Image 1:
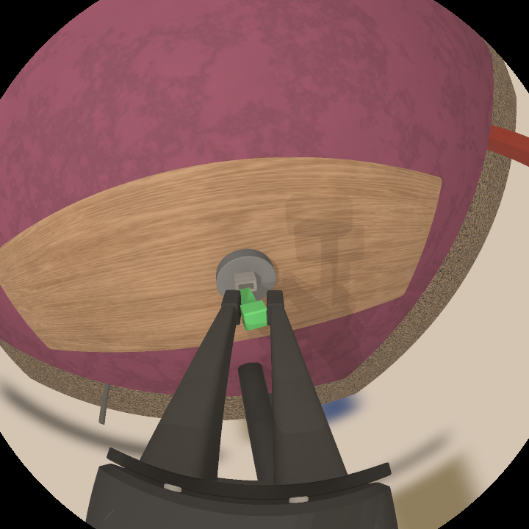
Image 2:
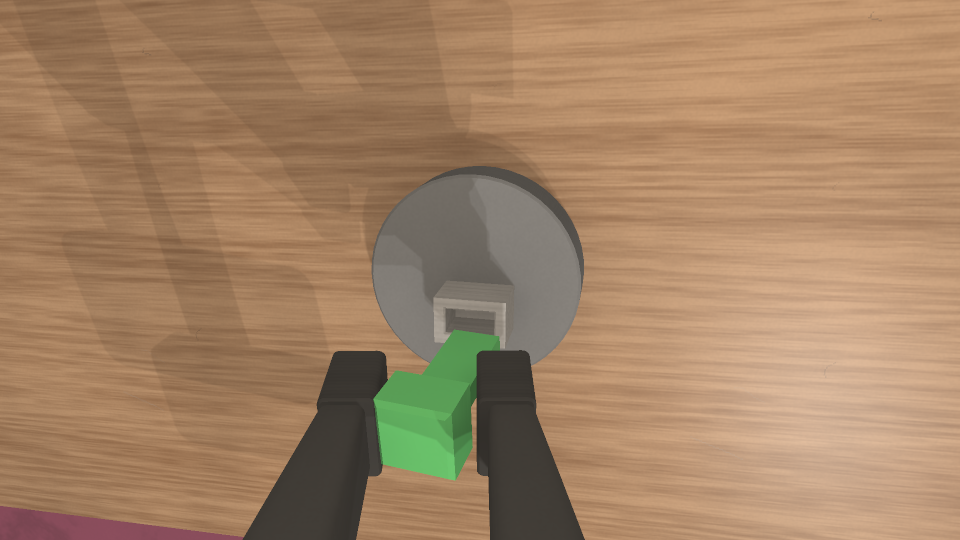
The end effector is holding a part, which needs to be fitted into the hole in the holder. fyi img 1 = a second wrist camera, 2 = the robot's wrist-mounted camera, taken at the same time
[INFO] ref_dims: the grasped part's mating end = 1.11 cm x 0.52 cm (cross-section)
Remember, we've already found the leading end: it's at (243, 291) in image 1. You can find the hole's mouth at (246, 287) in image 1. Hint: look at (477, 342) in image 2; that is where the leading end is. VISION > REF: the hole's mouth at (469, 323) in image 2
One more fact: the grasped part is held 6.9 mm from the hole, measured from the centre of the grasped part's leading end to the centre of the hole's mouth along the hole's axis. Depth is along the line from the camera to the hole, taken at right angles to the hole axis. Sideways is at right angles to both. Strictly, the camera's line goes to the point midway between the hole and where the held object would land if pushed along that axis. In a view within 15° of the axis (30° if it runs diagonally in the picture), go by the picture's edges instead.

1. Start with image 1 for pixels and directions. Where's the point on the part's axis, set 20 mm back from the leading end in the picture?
(249, 306)
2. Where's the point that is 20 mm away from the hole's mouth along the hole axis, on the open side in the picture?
(249, 303)
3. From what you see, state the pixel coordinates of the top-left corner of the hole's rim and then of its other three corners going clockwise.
(238, 285), (253, 283), (253, 288), (239, 290)
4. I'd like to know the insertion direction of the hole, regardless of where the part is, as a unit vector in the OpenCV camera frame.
[-0.22, -0.55, 0.80]
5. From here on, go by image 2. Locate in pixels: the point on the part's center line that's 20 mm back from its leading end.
(445, 391)
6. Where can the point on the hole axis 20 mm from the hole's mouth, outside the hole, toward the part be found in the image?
(448, 358)
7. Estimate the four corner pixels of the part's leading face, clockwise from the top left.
(454, 329), (499, 336), (500, 355), (455, 348)
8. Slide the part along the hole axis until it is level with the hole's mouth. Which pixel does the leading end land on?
(482, 330)
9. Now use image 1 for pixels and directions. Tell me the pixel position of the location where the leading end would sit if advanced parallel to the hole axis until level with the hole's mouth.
(242, 286)
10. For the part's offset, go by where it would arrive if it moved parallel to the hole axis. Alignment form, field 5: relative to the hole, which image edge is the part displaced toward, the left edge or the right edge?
Left edge
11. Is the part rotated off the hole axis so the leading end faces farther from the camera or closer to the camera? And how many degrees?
7° farther
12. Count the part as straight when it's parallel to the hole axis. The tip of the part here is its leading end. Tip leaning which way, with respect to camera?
Away from the camera.
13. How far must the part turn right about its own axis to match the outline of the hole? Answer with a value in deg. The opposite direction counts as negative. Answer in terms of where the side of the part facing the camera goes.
0
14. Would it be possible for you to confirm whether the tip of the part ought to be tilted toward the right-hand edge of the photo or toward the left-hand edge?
It ought to be tilted toward the right-hand edge.
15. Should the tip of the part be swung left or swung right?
It should be swung right.
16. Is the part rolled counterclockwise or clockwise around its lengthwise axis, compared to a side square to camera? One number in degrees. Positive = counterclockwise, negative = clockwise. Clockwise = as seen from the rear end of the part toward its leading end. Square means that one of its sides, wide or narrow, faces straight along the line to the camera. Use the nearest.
-14
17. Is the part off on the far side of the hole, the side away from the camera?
No
